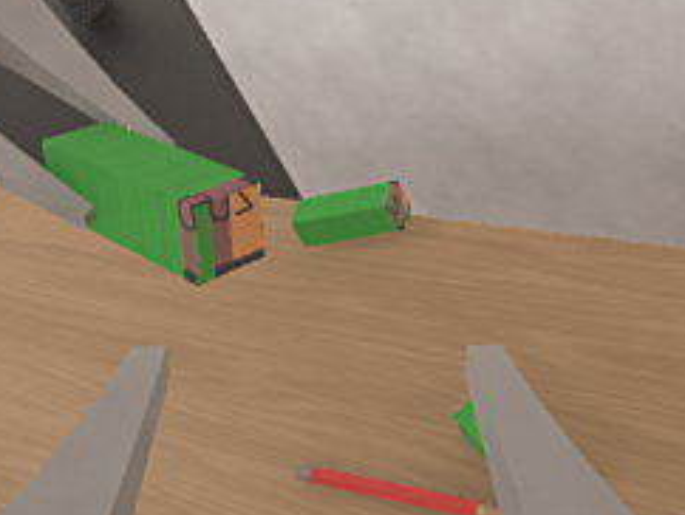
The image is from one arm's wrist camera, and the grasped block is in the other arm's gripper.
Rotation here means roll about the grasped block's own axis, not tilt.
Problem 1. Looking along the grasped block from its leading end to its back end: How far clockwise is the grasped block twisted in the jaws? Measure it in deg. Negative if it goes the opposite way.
19
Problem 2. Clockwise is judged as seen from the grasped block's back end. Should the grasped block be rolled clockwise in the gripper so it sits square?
yes
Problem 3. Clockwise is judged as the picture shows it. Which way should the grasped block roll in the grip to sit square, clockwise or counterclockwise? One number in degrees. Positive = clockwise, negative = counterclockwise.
-19
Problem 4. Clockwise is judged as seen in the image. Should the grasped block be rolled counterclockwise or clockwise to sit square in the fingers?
counterclockwise
